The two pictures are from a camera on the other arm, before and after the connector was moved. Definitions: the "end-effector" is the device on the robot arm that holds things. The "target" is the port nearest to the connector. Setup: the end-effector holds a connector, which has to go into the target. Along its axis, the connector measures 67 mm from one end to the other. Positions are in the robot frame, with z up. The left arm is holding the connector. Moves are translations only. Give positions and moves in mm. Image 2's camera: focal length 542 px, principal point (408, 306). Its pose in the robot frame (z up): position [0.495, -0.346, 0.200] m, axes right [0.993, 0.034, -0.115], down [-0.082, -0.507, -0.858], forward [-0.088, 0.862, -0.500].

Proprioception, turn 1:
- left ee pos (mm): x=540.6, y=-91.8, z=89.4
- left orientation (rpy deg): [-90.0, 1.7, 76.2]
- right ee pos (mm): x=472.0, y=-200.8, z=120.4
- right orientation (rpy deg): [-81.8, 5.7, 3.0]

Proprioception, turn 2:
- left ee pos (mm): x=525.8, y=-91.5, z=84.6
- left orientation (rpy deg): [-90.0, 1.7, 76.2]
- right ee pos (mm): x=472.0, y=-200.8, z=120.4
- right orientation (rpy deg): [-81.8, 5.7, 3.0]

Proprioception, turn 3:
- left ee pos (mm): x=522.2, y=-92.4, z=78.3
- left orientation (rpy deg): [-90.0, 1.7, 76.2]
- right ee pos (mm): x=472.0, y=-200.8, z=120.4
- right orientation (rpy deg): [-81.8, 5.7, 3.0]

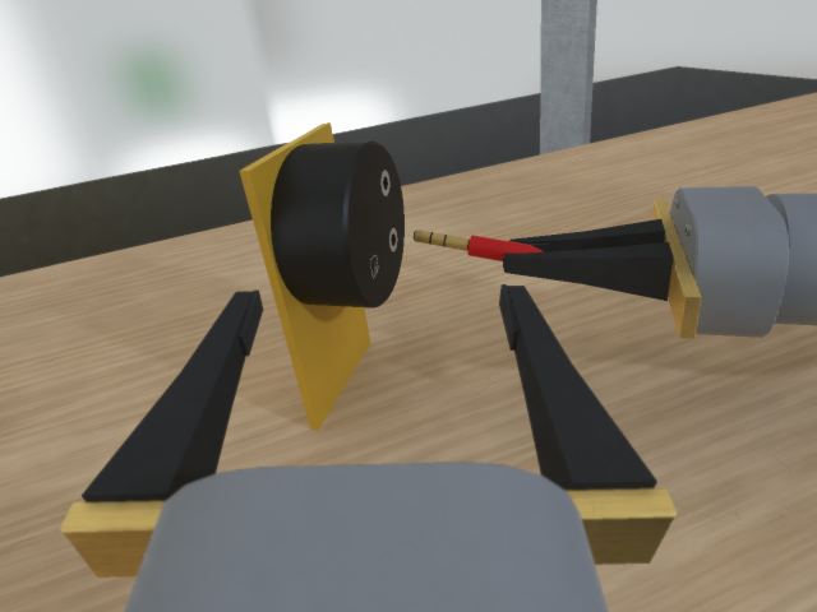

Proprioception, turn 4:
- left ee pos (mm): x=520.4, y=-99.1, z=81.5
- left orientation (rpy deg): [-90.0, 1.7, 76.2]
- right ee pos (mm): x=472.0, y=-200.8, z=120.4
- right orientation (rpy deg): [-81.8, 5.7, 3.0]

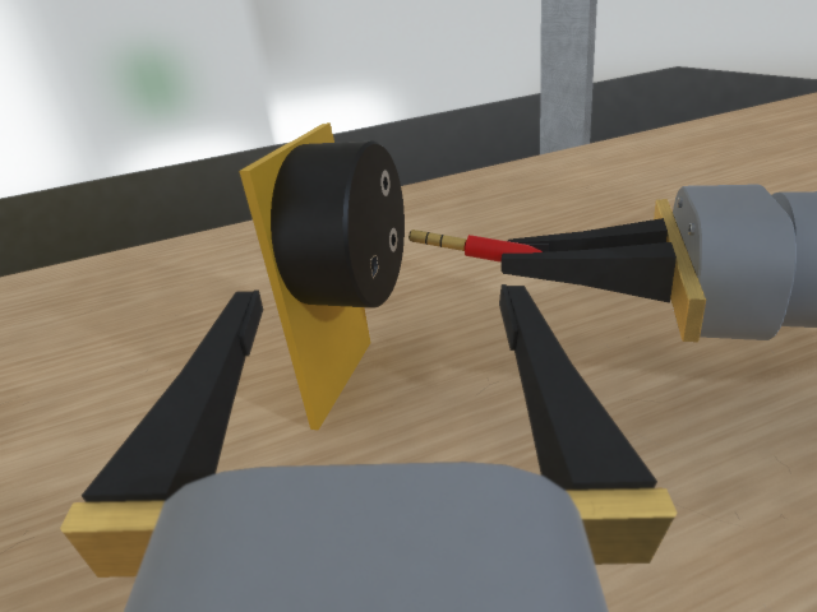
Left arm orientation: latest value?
[-90.0, 1.7, 76.2]

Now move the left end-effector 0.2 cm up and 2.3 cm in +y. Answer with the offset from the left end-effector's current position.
x=0.0, y=23.0, z=2.0

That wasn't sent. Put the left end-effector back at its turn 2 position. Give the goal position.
x=525.8, y=-91.5, z=84.6
